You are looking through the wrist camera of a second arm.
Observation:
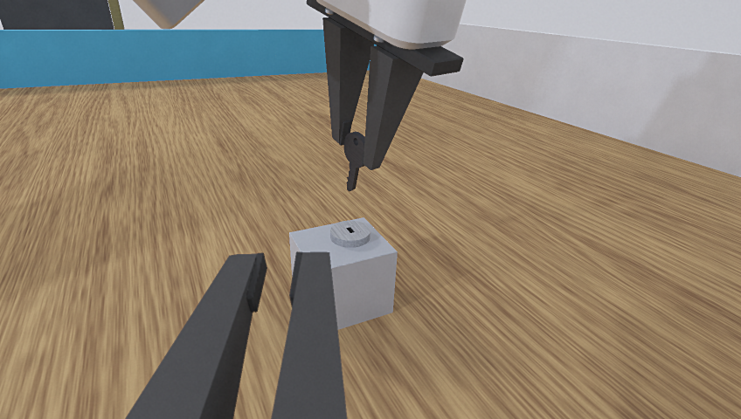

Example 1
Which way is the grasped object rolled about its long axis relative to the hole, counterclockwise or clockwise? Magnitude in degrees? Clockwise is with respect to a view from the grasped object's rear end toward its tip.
Hard to tell from this view: probably between 22° clockwise and 21° counterclockwise. A closer look or another angle would help.
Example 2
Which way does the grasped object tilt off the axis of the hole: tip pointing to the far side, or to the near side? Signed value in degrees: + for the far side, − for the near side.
12
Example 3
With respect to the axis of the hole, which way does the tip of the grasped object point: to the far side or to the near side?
far side
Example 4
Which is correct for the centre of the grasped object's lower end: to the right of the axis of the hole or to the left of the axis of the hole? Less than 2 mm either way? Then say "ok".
ok
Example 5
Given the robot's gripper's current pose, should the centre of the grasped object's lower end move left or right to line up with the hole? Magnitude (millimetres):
0.7 mm right
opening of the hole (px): (350,230)
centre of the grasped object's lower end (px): (349,190)
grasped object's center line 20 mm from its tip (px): (354,161)
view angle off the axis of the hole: 60°
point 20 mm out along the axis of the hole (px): (350,200)
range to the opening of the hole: 25.3 cm
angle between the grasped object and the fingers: 0°
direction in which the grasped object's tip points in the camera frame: [-0.17, 0.76, 0.63]
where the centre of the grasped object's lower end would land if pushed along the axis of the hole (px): (349,229)
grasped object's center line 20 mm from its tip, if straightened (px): (350,157)
